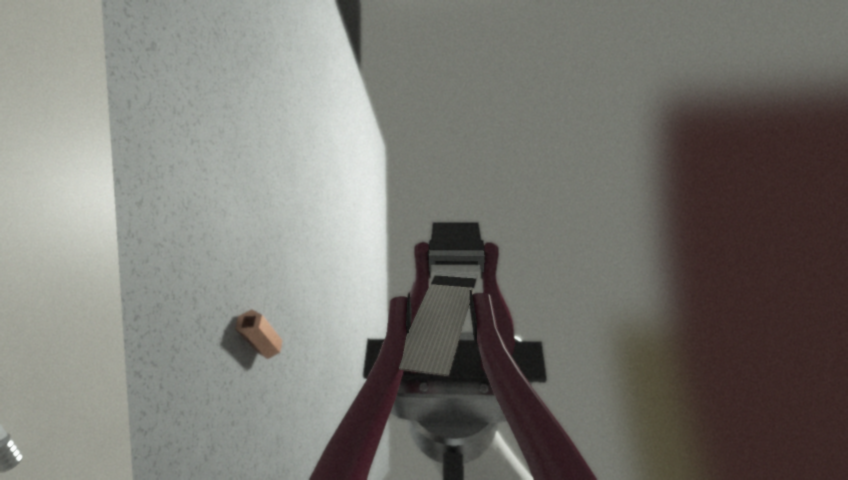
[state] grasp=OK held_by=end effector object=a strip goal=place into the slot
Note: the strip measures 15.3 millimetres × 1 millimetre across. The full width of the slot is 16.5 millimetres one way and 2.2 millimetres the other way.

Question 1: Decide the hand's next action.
Swing the strip's rear end 12 degrees right and 3 degrees closer to the camera, pivoting on its tip. Move the strip 2 mm farther from the camera. Then slide it straight in.
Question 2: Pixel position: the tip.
(457,272)
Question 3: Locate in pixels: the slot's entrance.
(456,263)
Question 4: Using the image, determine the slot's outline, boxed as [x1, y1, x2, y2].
[435, 261, 478, 266]
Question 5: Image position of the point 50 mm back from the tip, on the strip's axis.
(422,364)
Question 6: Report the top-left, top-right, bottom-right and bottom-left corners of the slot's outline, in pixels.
(435,261), (478,261), (477,266), (435,266)
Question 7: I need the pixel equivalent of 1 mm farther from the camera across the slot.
2.3
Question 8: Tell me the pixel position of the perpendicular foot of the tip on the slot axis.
(457,277)
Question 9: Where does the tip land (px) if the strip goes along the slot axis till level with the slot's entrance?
(456,259)
